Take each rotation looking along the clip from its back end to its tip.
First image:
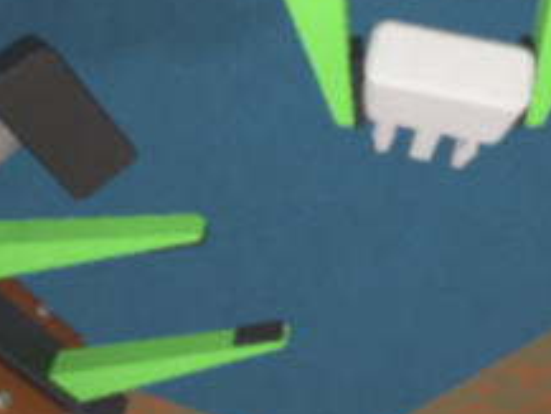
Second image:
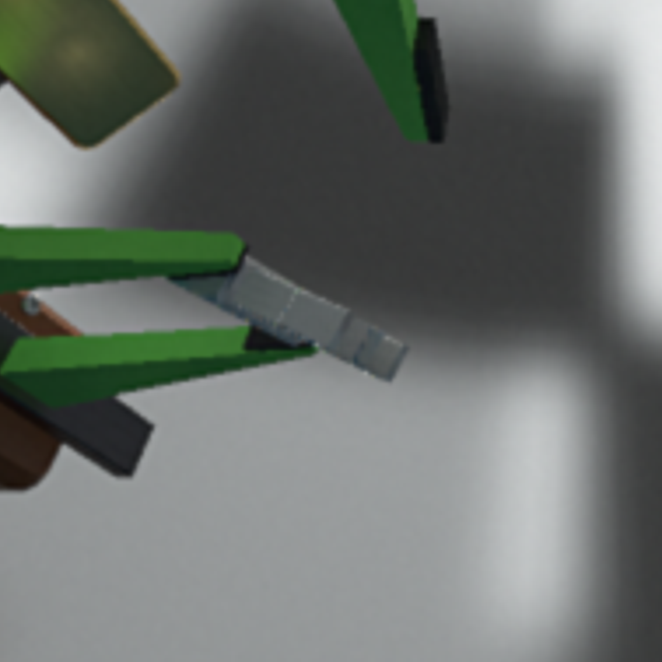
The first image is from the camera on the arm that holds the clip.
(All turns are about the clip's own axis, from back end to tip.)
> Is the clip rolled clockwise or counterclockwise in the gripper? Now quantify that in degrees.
Clockwise, 11 degrees
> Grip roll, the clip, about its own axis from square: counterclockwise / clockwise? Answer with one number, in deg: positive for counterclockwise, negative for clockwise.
-11
